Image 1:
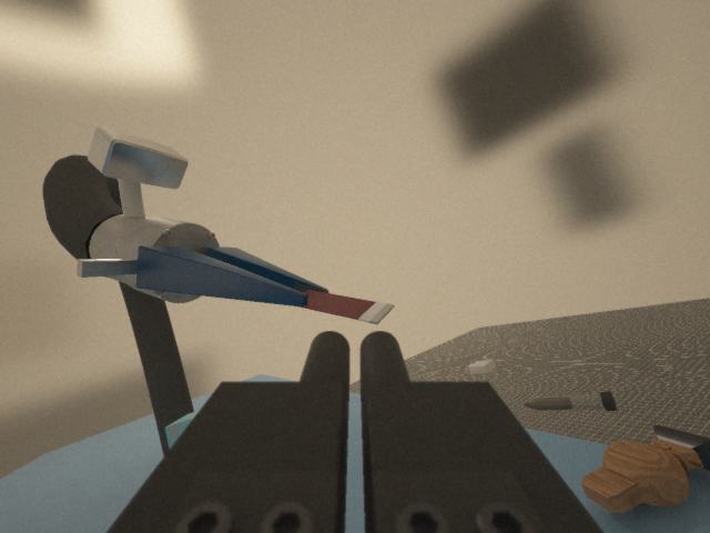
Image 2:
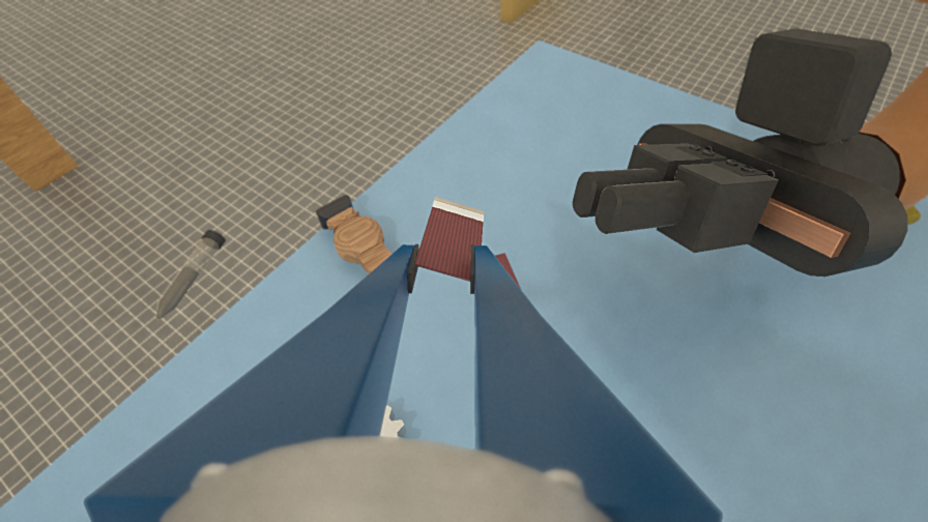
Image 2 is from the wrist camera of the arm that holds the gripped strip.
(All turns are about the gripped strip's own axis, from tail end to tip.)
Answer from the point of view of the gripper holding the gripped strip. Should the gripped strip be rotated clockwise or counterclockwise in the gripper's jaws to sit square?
Counterclockwise
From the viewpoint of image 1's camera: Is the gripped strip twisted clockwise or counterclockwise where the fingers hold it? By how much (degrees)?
17 degrees counterclockwise
